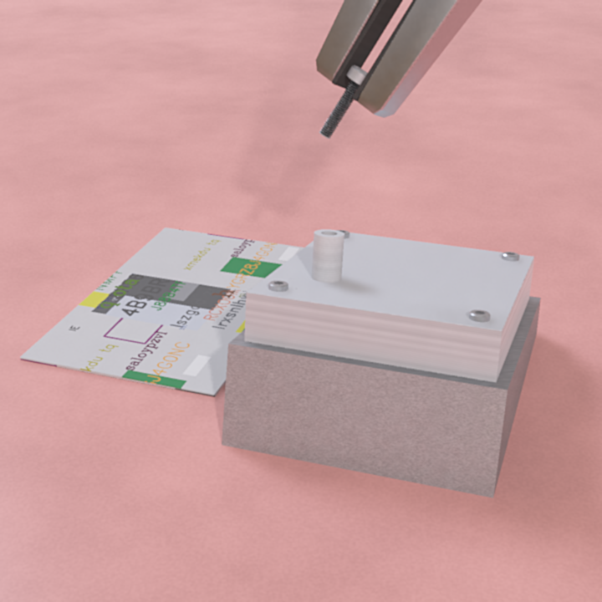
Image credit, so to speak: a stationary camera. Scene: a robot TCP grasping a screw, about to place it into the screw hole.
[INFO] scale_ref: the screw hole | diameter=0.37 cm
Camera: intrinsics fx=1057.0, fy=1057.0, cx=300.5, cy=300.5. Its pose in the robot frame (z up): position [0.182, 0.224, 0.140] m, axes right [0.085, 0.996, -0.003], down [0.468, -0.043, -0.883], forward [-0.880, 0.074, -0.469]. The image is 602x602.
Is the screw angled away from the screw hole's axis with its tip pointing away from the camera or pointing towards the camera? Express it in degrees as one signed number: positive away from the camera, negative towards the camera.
2
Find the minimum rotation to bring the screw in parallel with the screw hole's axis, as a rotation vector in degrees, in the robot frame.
[27, -6, 5]
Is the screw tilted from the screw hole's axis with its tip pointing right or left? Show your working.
Tip at x=324, y=135
10 mm back along its center line: x=348, y=96
If it were straight, that would be at x=327, y=89
The difference has a component of 21.6 px right
At about 4.59 px/mm, that's 21.6 / 4.59 = 4.7 mm
Its rear end leans asin(4.7 / 10) = 28° that way, so its tip points left
Final answer: Left
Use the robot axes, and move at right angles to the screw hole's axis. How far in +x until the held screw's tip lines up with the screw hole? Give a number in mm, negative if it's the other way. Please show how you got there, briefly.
Move right ≈ 2.4 mm, along [0.13, 0.99, -0.05]
Move away from the camera ≈ 0.0 mm, along [-0.98, 0.12, -0.17]
x: 2.4 × 0.13 + 0.0 × -0.98 = 0.3 mm
Final answer: 0.3
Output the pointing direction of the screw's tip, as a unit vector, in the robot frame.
[0.05, -0.52, -0.85]
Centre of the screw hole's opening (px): x=329, y=233
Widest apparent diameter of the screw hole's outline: 16 px
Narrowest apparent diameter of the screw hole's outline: 4 px
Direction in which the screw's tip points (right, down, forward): [-0.52, 0.80, 0.32]
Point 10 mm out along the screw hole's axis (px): x=331, y=190
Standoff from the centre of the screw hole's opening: 22.1 mm
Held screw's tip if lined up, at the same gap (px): x=335, y=136
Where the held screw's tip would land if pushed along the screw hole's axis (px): x=318, y=232
